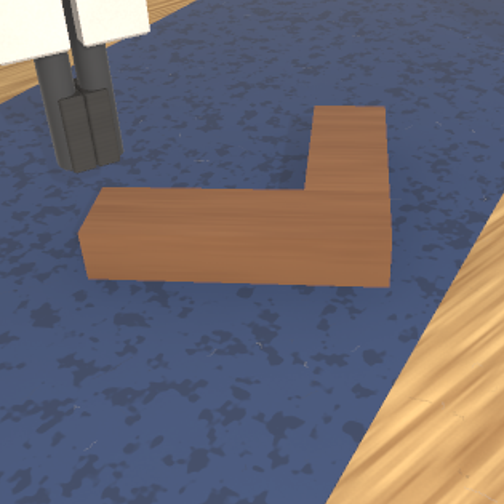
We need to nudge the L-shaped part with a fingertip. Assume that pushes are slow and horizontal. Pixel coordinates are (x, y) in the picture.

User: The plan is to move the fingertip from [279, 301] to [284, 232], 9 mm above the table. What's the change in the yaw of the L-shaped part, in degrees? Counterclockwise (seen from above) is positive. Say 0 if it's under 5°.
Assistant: 0
